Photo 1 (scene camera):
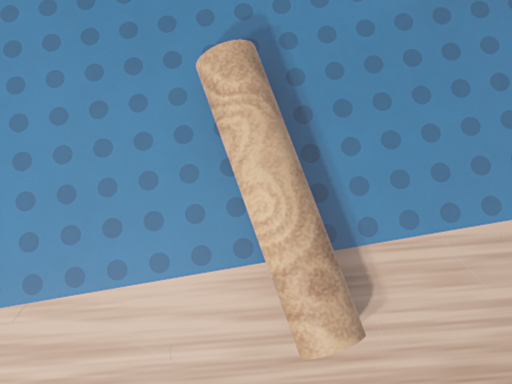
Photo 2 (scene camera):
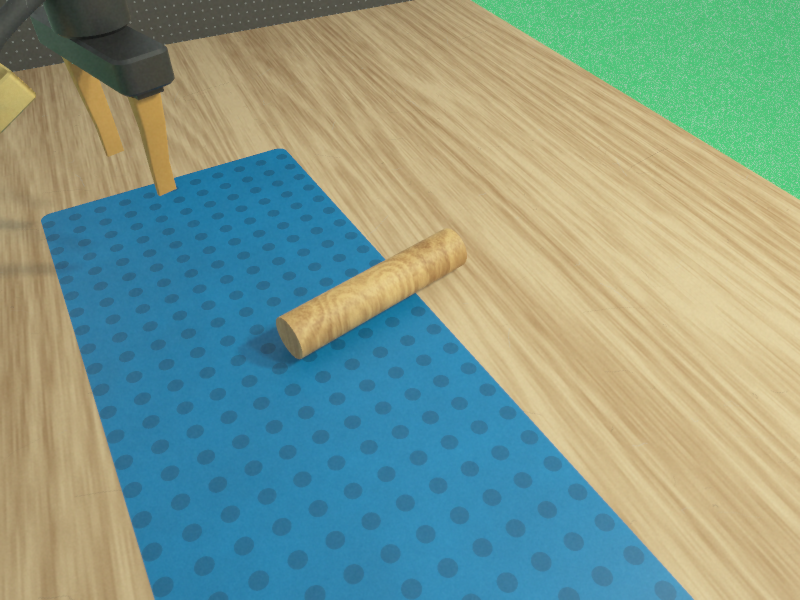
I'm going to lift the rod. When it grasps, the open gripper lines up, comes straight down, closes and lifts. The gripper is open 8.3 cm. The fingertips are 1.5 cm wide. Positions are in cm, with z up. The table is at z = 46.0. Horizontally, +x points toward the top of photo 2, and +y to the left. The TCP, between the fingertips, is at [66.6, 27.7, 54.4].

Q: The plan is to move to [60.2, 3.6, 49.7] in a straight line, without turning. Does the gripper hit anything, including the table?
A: No.
